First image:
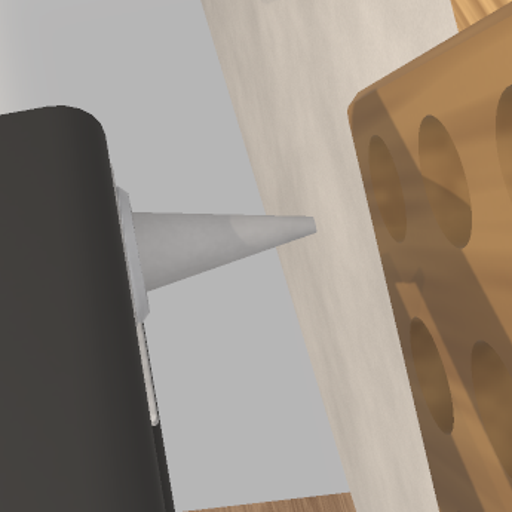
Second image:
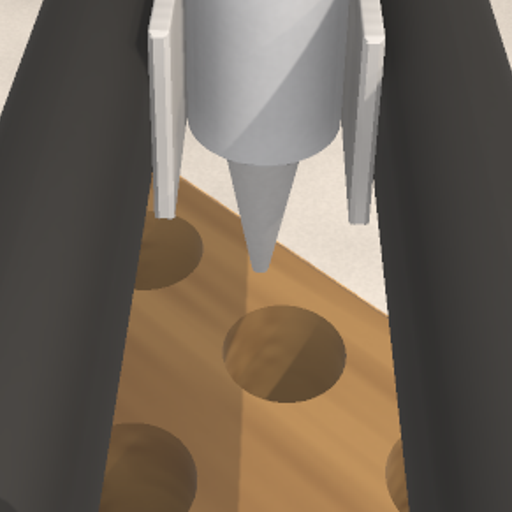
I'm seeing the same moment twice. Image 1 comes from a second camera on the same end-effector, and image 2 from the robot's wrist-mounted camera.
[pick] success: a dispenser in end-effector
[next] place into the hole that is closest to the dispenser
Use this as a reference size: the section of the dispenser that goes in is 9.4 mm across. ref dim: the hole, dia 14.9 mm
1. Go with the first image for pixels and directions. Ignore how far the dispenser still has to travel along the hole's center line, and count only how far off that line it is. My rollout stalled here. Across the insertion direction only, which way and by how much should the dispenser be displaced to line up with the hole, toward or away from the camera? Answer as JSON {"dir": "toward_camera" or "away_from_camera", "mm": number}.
{"dir": "toward_camera", "mm": 2}

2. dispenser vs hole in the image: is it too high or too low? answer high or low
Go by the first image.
low

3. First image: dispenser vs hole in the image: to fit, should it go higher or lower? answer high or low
high

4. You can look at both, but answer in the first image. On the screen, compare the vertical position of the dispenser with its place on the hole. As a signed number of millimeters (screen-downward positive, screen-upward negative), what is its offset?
+3 mm
